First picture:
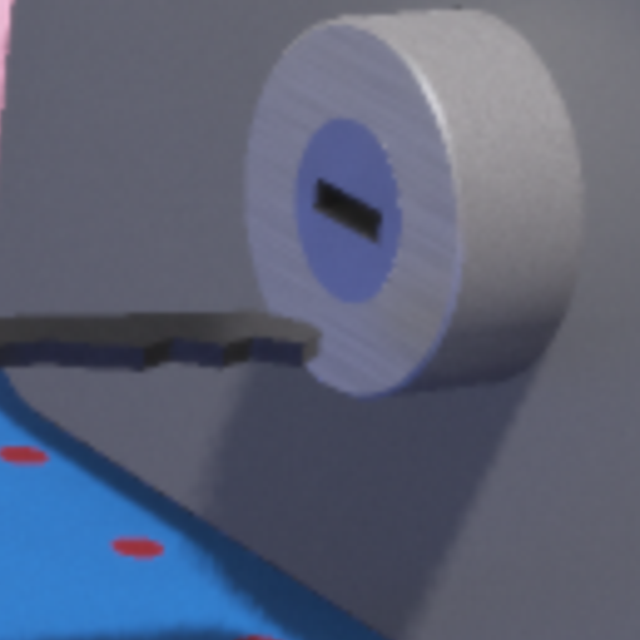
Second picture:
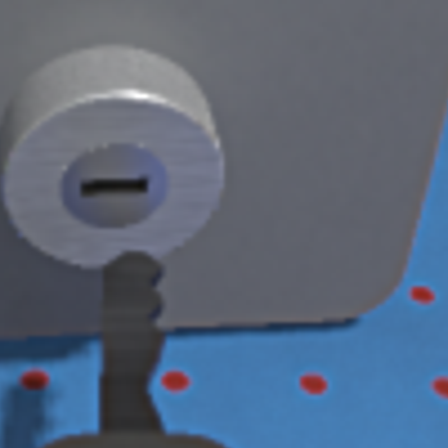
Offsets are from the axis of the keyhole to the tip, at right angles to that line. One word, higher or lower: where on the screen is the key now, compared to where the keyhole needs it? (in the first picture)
lower
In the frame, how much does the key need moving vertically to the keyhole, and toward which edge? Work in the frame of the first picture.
9.4 mm, toward the top edge
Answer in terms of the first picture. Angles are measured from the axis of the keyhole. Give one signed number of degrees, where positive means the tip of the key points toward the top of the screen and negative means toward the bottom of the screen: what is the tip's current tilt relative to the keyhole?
-5
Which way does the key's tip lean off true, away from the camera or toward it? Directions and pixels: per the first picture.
Toward
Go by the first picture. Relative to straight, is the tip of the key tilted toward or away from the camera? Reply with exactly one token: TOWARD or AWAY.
TOWARD
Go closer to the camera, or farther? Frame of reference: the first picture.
Closer.
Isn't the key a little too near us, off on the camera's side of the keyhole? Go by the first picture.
No
